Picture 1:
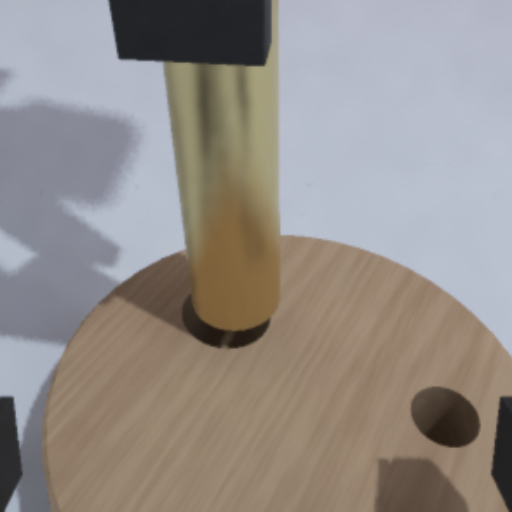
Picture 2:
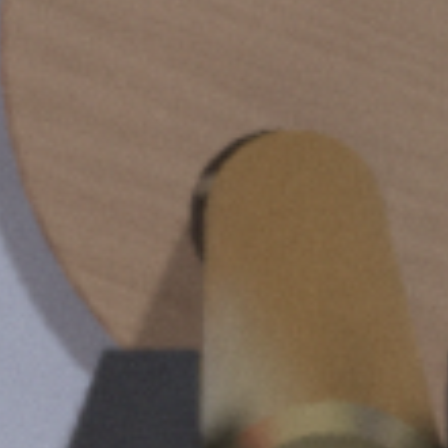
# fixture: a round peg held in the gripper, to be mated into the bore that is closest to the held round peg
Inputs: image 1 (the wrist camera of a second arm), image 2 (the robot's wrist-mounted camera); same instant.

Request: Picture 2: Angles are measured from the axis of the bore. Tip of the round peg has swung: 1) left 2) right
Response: 1
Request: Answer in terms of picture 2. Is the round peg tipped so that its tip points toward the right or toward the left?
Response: Its tip points toward the left.
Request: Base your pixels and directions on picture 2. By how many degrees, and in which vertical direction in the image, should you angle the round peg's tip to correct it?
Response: 6° down
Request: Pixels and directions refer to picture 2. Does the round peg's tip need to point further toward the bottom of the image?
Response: Yes
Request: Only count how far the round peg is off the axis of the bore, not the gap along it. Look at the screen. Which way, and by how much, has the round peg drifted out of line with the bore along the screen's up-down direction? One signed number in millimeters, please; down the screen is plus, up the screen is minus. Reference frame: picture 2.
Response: -2 mm
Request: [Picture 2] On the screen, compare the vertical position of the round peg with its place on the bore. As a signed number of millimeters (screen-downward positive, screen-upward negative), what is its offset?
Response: -2 mm
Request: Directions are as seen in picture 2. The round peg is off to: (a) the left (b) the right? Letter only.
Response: b
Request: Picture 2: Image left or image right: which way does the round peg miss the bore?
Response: Image right
